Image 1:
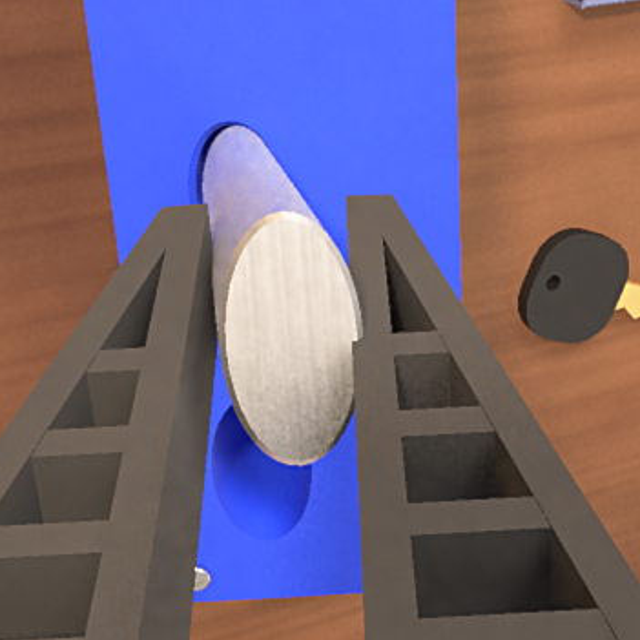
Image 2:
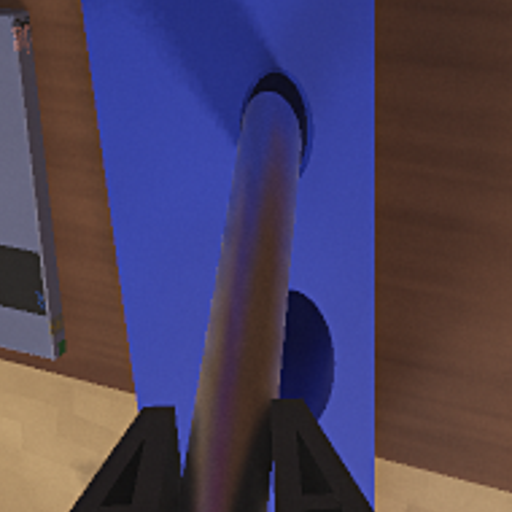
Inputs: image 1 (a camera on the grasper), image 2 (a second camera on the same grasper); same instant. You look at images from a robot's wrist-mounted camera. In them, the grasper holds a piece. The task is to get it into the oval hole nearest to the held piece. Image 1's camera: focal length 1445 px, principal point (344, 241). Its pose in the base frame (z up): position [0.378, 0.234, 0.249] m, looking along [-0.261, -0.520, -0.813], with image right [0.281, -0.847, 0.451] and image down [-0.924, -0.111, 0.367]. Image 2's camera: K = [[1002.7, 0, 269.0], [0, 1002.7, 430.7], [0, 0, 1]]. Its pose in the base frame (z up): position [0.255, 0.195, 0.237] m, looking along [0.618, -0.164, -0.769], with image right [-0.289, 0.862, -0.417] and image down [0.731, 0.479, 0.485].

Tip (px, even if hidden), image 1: (241, 194)
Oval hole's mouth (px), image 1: (234, 192)
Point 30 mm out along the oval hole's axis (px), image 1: (222, 290)
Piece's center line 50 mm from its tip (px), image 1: (259, 247)
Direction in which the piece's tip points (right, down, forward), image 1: [-0.11, -0.14, 0.98]
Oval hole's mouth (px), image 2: (277, 130)
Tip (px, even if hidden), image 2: (271, 139)
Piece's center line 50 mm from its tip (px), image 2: (246, 329)
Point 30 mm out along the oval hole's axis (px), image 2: (282, 179)
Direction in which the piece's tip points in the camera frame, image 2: [0.07, -0.74, 0.66]
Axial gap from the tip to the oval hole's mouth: 2.9 mm
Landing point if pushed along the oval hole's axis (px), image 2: (271, 135)
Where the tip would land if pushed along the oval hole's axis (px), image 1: (242, 186)

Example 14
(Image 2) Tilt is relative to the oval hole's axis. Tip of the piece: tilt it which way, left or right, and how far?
5° to the left

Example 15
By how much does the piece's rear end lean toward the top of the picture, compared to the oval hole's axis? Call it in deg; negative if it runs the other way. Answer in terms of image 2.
-17

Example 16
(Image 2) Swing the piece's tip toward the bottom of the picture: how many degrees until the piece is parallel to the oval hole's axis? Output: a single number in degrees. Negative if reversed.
17

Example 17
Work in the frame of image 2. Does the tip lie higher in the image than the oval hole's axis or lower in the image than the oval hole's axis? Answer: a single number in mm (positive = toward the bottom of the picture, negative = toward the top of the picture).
0.9

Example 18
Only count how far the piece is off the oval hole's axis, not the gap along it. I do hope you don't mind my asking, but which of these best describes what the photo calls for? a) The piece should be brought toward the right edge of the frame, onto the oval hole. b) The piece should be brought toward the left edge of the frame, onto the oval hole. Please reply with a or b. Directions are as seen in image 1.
b

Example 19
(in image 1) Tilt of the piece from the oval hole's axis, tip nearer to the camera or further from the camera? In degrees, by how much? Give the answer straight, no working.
Further, 18 degrees

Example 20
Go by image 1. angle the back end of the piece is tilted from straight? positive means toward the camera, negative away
+18°

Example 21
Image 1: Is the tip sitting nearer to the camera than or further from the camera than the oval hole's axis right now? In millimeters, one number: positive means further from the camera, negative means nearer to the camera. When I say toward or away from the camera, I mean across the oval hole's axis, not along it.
-1.1

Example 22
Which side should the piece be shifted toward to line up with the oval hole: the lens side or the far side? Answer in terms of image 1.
the far side
